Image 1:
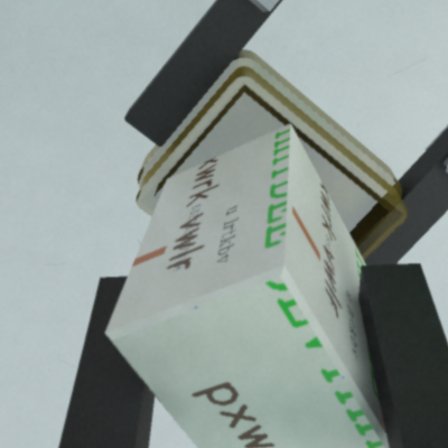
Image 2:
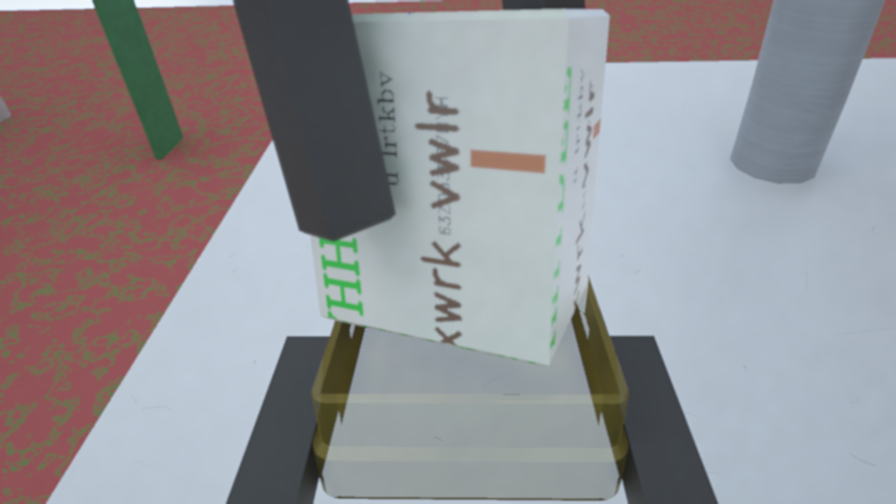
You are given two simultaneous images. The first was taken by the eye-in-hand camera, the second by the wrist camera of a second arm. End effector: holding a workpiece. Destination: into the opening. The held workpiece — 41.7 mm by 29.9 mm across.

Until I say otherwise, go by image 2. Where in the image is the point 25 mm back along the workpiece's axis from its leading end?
(457, 174)
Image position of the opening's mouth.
(468, 323)
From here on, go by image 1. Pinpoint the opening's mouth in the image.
(272, 208)
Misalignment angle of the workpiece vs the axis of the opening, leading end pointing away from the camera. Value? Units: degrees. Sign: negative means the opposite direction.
-5.5
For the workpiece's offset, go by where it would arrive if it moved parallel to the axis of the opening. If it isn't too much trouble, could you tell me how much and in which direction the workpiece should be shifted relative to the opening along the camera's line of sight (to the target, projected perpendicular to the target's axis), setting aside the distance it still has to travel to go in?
3 mm toward the camera
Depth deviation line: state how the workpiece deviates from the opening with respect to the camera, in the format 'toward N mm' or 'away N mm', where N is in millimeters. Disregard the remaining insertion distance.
away 3 mm
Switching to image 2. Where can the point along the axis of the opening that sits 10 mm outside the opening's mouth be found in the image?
(468, 279)
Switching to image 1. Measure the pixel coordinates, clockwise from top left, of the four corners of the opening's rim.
(244, 94), (391, 215), (297, 306), (152, 200)
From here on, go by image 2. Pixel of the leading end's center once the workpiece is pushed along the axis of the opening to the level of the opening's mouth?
(460, 316)
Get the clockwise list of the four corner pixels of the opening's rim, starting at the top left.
(365, 277), (572, 276), (605, 385), (334, 384)
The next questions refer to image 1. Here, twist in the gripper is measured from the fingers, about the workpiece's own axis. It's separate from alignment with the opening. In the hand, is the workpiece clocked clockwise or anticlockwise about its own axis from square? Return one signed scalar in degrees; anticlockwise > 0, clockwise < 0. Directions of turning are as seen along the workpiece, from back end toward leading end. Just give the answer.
25.3
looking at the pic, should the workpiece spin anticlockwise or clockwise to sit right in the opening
anticlockwise
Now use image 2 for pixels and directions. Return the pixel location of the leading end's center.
(459, 303)
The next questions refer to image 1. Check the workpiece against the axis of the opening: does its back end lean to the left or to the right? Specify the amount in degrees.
left, 5.4°
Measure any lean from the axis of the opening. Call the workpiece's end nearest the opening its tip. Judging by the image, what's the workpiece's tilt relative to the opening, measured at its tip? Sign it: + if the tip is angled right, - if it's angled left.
5.4°
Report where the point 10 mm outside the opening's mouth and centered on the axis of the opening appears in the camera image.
(274, 228)
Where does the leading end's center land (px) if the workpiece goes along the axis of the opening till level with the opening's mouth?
(271, 219)
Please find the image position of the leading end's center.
(271, 225)
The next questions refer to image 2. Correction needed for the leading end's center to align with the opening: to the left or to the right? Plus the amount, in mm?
right, 2 mm
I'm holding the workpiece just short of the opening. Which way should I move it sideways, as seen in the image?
Right.
